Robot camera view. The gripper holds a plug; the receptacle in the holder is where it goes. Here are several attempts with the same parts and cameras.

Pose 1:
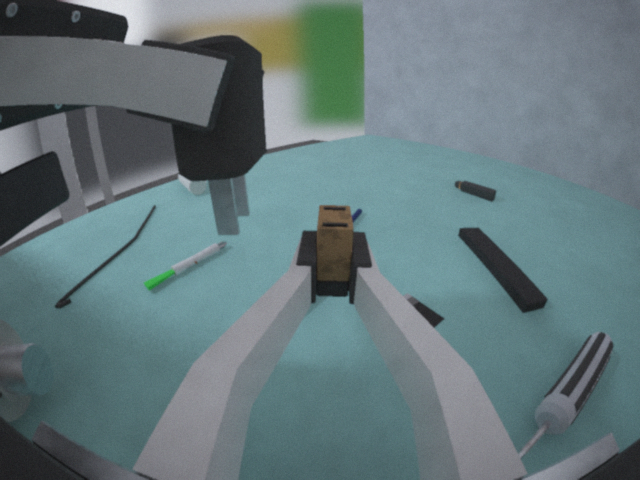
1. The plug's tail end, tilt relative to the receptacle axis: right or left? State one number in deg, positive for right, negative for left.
-2
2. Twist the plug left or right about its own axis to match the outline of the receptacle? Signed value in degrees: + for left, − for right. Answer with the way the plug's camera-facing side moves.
2
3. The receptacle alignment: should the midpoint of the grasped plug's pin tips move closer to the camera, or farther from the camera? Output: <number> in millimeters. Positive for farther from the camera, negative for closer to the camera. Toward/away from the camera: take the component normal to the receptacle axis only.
4.8
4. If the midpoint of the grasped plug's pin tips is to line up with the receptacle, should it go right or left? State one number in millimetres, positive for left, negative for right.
-31.5
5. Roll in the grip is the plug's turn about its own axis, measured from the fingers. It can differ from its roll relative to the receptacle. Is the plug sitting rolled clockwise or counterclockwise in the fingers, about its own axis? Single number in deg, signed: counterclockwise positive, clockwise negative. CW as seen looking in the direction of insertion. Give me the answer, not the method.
-1
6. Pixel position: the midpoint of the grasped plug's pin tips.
[235, 224]

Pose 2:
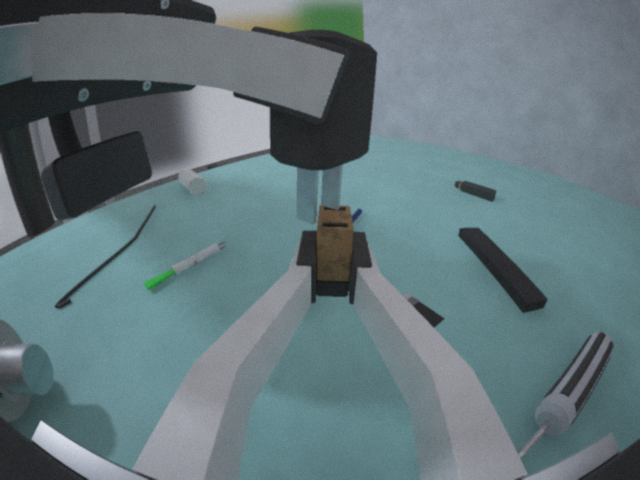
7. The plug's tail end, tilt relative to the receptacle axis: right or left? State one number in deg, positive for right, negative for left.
2
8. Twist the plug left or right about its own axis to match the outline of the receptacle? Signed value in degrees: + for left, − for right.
-33
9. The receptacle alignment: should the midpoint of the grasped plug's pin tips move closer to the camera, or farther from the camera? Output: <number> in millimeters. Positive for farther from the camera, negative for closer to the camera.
3.1
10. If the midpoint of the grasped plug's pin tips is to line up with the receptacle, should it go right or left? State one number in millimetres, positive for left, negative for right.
-5.2
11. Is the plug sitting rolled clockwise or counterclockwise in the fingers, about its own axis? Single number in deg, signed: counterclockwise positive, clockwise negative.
-21
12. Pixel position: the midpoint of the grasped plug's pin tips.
[318, 213]

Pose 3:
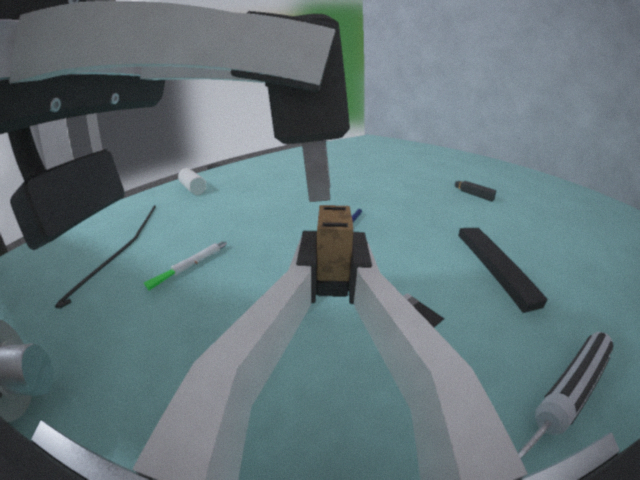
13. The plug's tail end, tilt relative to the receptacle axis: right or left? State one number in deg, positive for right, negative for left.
-7
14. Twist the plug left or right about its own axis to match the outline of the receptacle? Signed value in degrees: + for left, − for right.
0
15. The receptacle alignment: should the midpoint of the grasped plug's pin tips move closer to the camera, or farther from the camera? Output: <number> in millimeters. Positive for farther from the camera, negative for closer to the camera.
0.2
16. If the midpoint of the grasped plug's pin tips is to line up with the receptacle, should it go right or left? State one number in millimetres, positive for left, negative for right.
-4.7
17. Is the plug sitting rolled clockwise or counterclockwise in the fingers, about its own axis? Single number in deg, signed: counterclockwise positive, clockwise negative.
0
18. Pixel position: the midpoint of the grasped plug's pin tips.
[320, 194]
